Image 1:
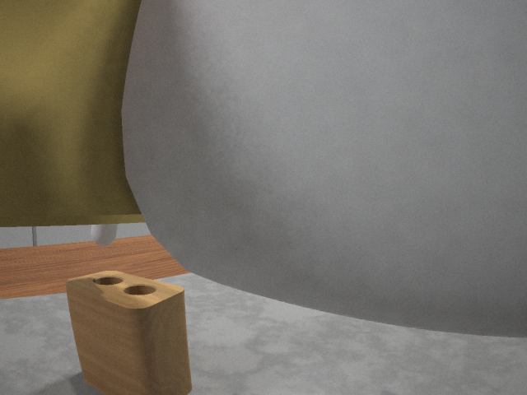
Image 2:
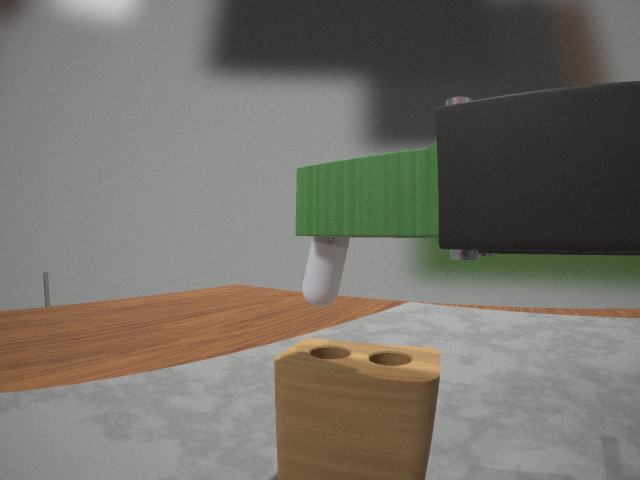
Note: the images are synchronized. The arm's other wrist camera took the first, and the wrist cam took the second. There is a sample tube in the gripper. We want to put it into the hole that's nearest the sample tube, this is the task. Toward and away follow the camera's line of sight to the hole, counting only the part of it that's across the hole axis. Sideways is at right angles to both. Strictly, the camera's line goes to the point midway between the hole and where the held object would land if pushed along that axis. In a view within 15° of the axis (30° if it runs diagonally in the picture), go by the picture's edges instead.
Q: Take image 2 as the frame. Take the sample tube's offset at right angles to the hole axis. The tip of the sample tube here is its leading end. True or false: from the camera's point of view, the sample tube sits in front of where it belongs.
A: False

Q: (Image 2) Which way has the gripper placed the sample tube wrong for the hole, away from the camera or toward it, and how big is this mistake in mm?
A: Away from the camera, 3.0 mm.

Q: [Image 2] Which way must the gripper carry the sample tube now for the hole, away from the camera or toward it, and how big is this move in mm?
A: Toward the camera, 3.0 mm.

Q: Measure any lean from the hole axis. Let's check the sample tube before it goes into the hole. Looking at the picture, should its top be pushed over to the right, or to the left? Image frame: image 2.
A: Left

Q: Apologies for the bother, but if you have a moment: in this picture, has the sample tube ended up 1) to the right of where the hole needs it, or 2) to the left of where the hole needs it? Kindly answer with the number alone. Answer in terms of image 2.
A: 2
